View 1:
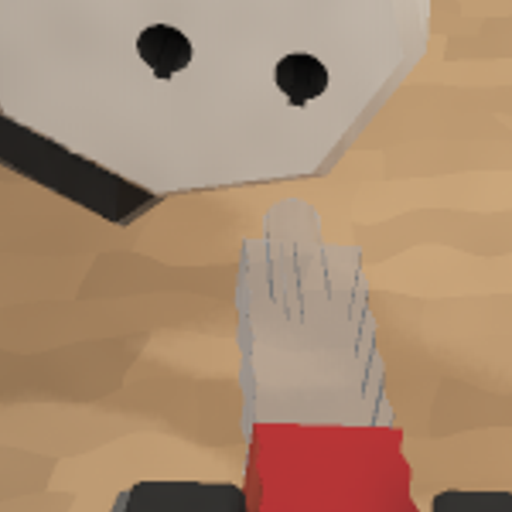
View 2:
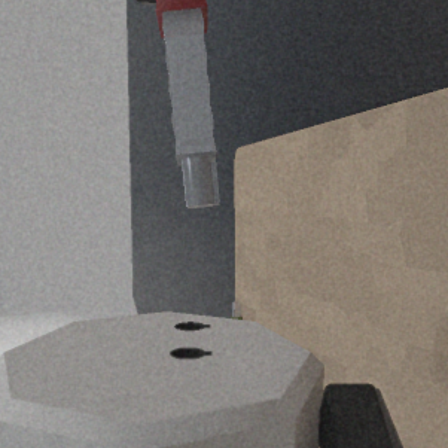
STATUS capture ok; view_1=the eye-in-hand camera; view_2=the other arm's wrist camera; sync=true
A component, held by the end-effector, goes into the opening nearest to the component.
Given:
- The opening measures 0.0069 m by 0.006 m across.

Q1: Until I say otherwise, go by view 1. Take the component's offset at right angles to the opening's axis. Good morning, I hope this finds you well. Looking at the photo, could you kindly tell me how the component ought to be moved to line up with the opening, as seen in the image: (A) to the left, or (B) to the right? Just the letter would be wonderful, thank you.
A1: A

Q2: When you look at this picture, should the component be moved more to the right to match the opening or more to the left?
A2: left

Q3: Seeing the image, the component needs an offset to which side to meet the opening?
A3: The left

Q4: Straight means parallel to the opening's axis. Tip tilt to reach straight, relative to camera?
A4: 6° toward the camera.

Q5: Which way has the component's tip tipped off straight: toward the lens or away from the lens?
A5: Away from the lens, by 6°.

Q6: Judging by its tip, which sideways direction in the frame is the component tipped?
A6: Left

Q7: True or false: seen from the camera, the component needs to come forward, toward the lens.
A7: True

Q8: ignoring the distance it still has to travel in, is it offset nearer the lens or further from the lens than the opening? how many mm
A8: further from the lens, 2 mm
